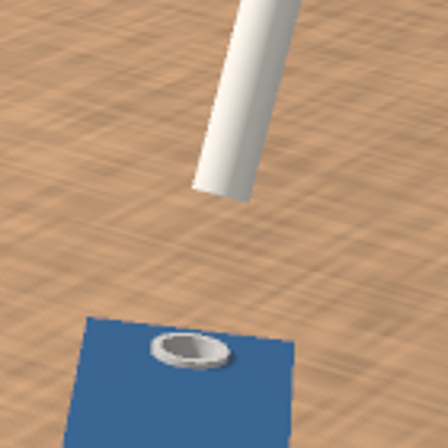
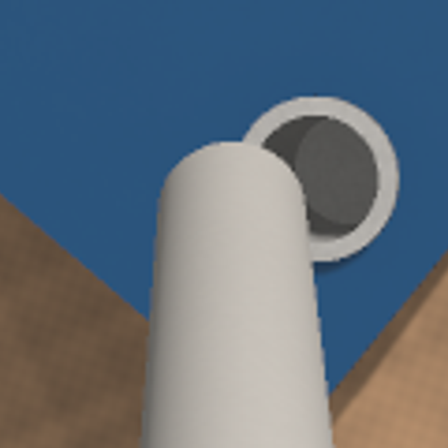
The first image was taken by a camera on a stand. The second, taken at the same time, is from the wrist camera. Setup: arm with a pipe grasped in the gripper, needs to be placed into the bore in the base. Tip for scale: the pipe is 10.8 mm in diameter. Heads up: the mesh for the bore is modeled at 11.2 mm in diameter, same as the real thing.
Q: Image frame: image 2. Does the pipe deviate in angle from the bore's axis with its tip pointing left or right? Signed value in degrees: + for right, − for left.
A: -10

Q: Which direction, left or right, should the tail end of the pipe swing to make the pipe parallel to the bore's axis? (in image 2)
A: Left

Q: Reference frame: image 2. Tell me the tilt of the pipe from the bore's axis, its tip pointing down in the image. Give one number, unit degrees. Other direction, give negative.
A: -18

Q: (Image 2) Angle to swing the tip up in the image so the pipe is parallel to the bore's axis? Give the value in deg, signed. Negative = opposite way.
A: -18

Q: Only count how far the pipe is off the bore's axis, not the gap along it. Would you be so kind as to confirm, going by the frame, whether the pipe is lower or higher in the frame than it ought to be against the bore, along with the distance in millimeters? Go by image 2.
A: Lower, 1.1 mm

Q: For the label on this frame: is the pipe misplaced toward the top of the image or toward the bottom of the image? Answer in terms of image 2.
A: Bottom
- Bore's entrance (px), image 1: (190, 347)
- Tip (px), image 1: (220, 195)
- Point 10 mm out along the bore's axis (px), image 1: (196, 297)
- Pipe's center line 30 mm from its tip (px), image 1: (261, 37)
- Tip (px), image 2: (231, 211)
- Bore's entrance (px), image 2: (315, 179)
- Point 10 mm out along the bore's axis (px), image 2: (299, 183)
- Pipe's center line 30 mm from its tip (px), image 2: (235, 400)
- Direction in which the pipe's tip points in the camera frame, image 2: [-0.01, -0.26, 0.96]
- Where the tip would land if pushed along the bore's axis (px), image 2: (292, 191)
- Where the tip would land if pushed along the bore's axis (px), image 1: (201, 350)

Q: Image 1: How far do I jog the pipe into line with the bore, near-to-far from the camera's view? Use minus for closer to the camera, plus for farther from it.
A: +0.9 mm
